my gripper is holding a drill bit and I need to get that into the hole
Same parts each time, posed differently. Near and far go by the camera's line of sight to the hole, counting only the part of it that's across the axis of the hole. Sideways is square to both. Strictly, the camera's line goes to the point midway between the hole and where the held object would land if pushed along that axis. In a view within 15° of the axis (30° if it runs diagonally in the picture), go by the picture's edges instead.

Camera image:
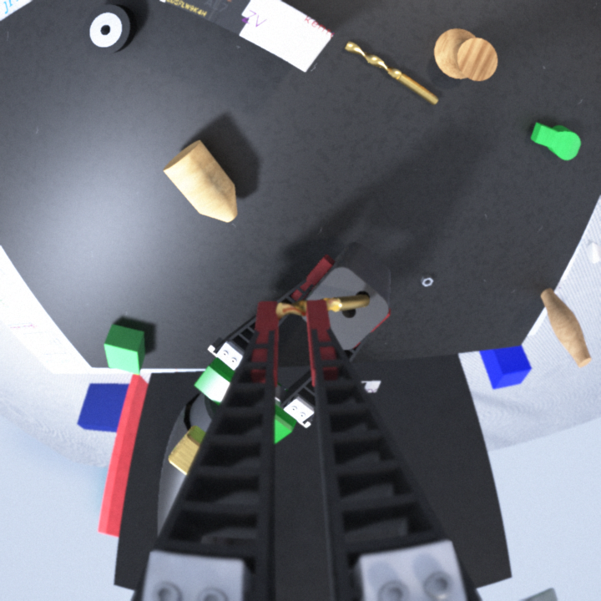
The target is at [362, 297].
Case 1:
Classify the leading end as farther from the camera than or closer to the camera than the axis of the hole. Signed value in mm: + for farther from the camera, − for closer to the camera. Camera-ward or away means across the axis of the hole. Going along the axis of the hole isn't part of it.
+0.6

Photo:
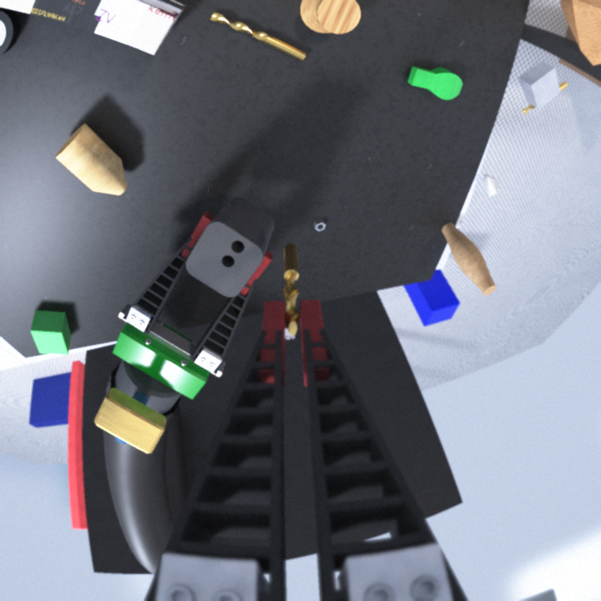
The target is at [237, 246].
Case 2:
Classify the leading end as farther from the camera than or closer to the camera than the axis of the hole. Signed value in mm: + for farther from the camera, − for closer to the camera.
-14.7
